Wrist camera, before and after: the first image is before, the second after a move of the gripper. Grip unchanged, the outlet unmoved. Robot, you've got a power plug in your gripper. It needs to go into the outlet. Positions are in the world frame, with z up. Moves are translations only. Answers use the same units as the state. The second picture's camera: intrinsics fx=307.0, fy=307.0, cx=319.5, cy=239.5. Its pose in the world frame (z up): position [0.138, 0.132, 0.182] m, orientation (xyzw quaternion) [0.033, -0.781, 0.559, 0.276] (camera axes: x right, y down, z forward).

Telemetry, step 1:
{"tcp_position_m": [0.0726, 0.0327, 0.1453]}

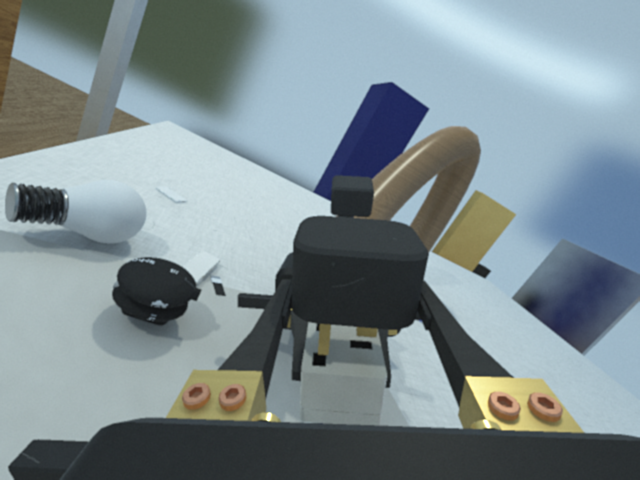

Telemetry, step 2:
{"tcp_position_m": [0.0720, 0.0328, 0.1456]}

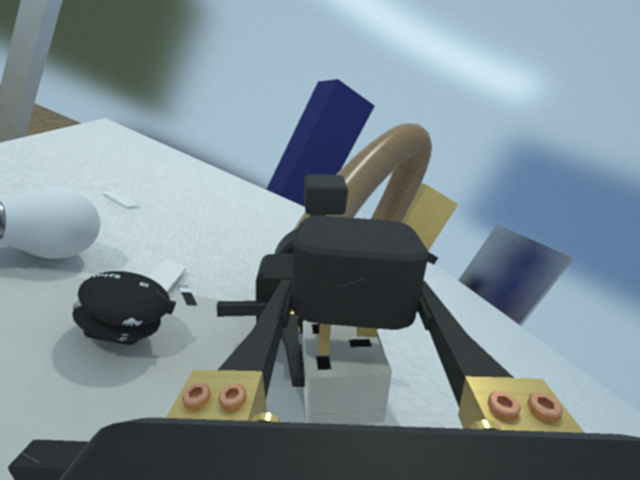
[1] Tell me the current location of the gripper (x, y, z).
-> [0.0720, 0.0328, 0.1456]
